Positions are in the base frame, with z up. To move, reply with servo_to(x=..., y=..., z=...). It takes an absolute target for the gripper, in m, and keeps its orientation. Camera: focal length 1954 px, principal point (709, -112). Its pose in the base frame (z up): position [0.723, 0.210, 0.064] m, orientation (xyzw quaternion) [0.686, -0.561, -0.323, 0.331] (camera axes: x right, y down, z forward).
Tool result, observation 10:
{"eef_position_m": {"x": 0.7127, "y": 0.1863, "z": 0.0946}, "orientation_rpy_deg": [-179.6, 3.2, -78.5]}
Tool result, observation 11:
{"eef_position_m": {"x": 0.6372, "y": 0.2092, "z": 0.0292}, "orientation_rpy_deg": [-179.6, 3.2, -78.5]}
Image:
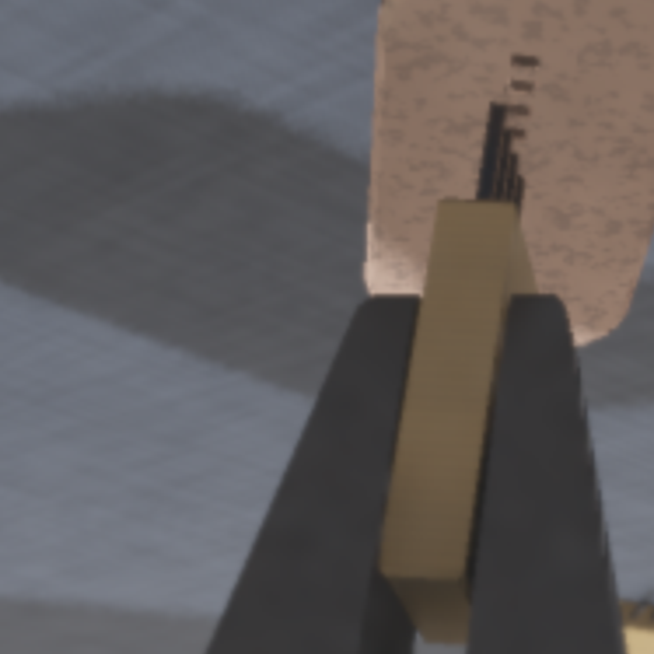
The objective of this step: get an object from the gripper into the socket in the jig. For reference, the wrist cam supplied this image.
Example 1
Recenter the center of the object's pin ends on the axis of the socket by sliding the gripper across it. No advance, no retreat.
servo_to(x=0.6372, y=0.2090, z=0.0292)
